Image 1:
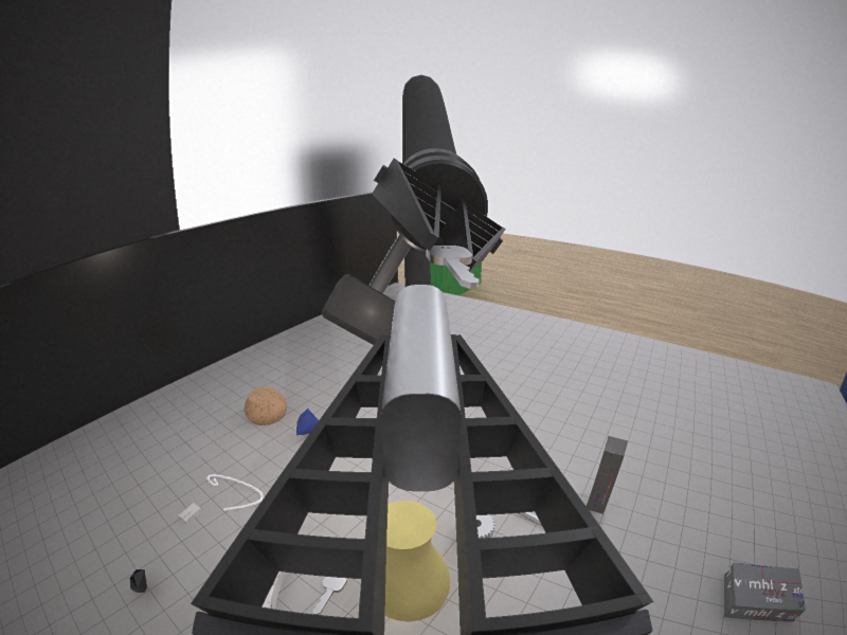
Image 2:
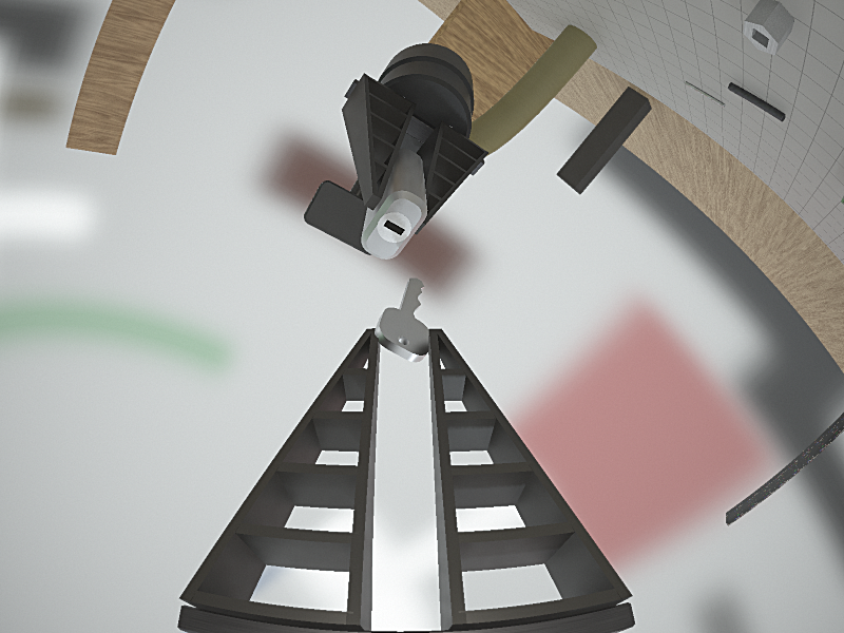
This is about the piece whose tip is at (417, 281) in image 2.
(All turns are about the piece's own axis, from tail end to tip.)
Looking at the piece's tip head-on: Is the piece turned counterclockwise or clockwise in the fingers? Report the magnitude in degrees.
29° counterclockwise
